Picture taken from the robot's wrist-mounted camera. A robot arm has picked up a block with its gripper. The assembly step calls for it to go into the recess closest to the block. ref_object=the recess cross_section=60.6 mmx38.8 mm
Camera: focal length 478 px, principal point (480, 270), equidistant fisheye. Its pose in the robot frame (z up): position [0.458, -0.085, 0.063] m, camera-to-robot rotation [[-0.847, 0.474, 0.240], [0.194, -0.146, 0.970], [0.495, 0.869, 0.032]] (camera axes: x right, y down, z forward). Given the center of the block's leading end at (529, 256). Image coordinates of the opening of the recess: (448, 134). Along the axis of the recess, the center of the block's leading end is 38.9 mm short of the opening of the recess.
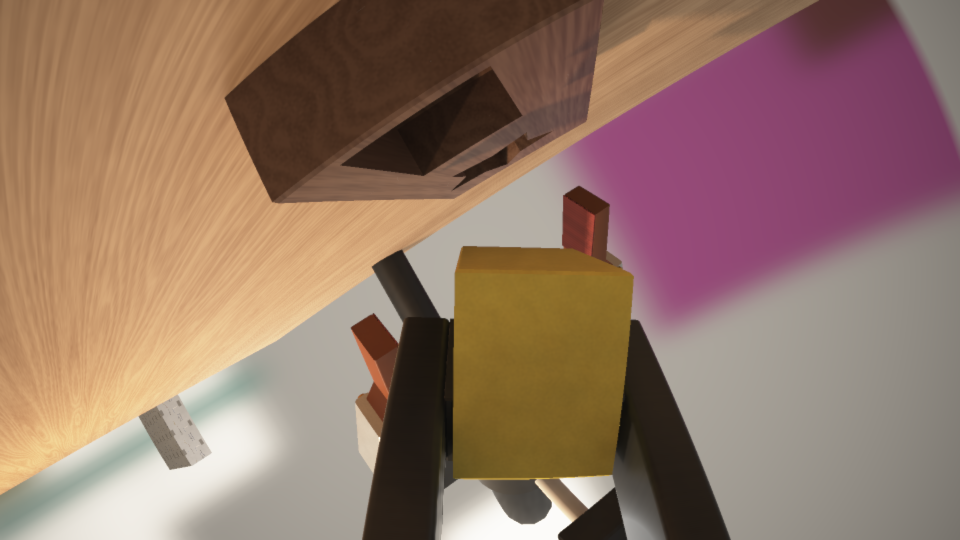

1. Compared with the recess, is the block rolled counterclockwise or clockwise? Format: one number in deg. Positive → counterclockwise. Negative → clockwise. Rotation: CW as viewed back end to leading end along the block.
-13

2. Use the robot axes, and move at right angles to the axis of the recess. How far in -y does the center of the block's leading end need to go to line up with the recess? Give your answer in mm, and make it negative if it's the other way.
-5.8

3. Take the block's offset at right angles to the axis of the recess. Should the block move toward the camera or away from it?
away

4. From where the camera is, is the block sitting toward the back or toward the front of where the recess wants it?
front

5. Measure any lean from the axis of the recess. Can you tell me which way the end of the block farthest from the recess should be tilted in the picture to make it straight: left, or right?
Right

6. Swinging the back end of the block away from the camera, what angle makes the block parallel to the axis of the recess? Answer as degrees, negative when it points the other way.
-4

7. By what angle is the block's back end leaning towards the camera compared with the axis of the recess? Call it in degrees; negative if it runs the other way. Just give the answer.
-4

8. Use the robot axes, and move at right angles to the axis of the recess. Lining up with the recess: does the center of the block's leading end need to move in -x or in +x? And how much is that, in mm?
3.3 mm +x

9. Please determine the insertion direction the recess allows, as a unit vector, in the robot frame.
[0.00, 0.00, -1.00]

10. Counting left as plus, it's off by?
-2.4 mm

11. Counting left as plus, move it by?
2.4 mm

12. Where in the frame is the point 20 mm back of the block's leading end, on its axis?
(526, 333)

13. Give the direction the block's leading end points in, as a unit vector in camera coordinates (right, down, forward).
[0.02, -0.99, -0.13]

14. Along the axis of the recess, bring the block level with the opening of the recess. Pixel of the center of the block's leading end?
(453, 124)
